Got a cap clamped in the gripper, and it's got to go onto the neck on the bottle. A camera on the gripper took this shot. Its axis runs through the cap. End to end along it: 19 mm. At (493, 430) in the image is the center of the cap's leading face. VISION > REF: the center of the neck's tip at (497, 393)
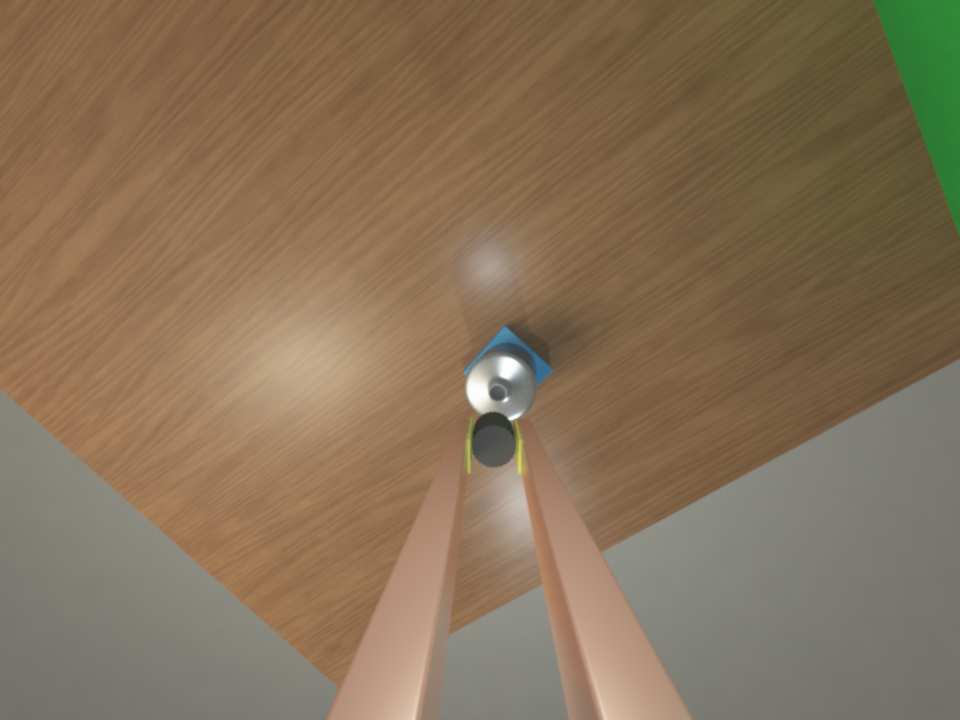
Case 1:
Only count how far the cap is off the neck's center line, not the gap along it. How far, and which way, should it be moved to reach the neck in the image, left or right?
5.6 mm left
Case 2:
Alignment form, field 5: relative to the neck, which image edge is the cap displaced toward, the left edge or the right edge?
Right edge
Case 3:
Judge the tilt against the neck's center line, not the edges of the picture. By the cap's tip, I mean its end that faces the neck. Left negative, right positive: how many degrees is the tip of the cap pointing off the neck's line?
-8°
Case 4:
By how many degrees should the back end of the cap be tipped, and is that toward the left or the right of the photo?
8°, toward the left.
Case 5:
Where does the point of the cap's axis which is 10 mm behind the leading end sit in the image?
(493, 438)
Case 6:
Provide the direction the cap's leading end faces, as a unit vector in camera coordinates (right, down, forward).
[0.02, -0.15, 0.99]
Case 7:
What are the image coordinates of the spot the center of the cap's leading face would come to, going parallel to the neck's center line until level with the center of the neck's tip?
(506, 392)
